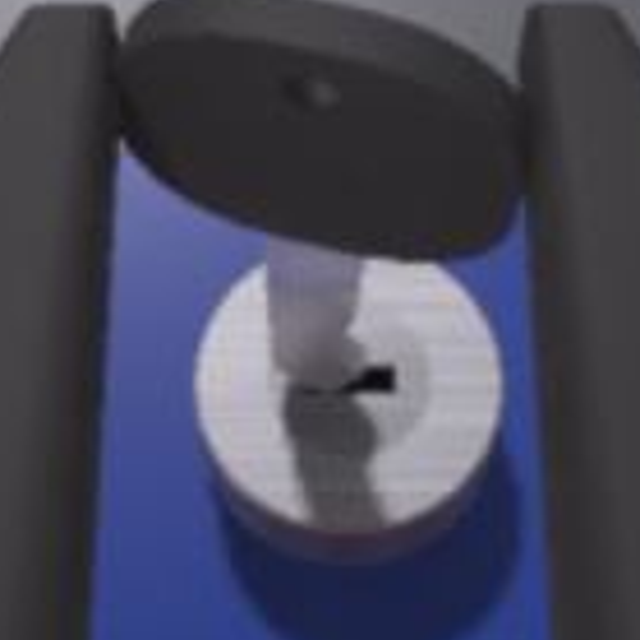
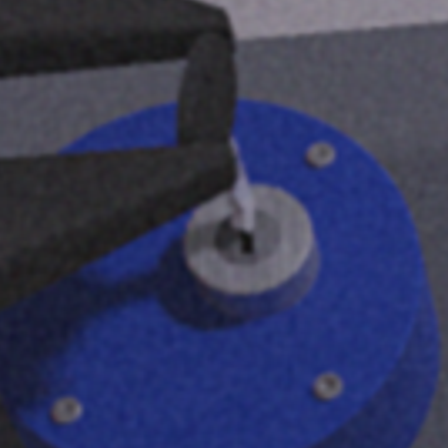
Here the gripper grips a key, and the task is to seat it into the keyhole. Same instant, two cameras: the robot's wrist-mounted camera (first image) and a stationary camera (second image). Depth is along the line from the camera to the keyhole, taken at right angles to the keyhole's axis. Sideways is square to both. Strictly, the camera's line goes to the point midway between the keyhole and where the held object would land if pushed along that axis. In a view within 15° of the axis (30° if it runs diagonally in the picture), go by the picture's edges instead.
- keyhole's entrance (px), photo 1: (348, 378)
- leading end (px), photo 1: (320, 377)
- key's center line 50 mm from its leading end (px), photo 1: (320, 78)
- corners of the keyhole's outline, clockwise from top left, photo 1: (301, 363), (396, 363), (397, 393), (300, 393)
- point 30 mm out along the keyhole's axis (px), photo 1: (355, 225)
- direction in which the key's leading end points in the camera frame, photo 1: [0.00, 0.47, 0.88]
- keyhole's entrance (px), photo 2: (247, 237)
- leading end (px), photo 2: (247, 227)
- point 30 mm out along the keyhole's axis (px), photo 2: (219, 156)
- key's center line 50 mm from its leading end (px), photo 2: (200, 86)
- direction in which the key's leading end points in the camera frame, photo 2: [0.01, 0.44, 0.90]
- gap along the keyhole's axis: 0.0002 m
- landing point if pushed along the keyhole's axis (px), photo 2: (247, 227)
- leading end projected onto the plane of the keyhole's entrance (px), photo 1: (320, 377)
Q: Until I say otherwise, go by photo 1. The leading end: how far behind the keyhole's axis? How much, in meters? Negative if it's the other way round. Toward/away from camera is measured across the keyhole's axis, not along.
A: 0.0000
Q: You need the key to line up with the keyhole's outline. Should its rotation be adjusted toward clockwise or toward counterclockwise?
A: It should be adjusted toward counterclockwise.
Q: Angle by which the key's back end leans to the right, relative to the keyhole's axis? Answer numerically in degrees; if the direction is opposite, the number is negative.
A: 0
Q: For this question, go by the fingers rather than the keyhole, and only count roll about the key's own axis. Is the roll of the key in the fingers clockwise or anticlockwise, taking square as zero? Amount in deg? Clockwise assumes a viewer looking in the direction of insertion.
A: clockwise, 15 degrees
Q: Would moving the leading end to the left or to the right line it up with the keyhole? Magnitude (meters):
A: right, 0.0024 m
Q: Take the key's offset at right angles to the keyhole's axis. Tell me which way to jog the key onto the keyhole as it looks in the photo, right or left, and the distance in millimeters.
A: Right, 2.4 millimeters
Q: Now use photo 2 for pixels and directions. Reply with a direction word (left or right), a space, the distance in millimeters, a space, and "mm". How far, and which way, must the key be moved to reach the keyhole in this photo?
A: left 0.7 mm
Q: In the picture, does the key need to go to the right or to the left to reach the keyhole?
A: It needs to go to the left.
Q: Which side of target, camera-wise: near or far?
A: Far.
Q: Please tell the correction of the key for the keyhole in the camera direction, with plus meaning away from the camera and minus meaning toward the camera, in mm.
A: -2.3 mm
